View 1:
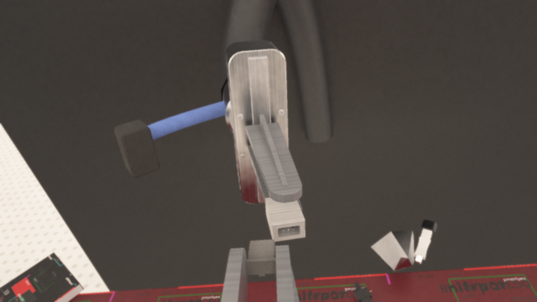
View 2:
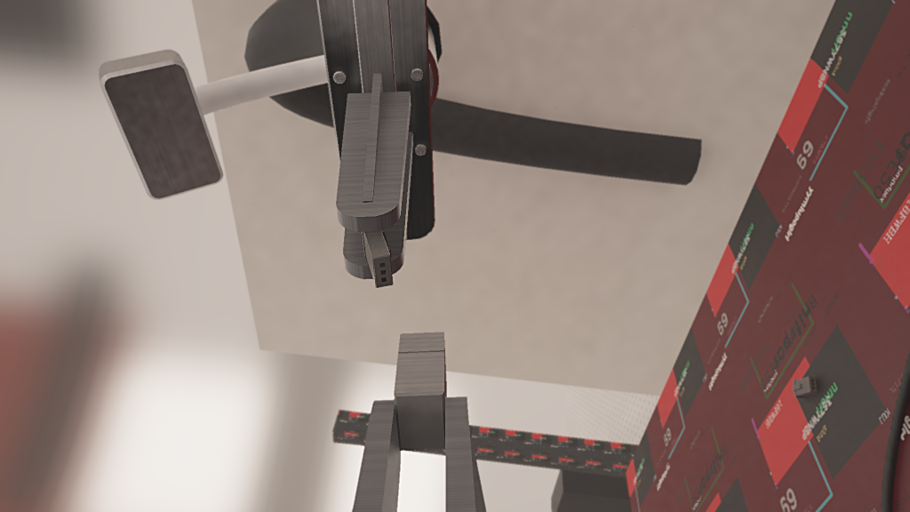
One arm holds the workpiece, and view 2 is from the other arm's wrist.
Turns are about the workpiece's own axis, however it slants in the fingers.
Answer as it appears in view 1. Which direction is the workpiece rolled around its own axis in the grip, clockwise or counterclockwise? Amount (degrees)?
0.0°

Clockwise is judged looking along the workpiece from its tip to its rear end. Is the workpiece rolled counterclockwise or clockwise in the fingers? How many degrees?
0.0°

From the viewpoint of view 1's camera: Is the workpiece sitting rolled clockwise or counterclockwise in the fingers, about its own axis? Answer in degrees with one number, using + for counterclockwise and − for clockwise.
0.0
